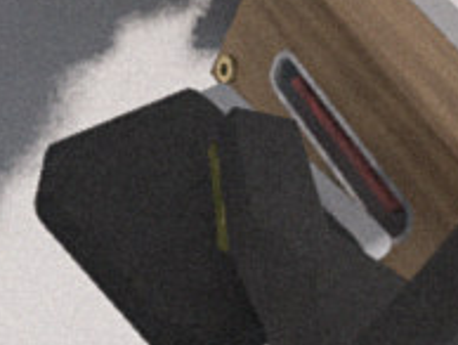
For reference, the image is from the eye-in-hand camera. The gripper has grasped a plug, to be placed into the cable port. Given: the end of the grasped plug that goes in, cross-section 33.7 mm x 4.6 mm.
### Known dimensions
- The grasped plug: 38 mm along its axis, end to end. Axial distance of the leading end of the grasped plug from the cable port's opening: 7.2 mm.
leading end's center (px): (297, 165)
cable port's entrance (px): (335, 142)
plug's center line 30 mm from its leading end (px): (148, 244)
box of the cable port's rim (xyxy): [274, 58, 408, 237]
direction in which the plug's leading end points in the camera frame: [0.75, -0.34, 0.57]
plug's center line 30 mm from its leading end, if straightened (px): (105, 185)
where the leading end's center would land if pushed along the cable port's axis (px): (338, 161)
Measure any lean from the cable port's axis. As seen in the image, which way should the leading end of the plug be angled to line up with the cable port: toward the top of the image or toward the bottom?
bottom
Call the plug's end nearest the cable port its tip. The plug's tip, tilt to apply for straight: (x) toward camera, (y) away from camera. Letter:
x
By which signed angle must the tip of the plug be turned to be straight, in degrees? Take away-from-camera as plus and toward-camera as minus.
-13°
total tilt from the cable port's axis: 19 degrees
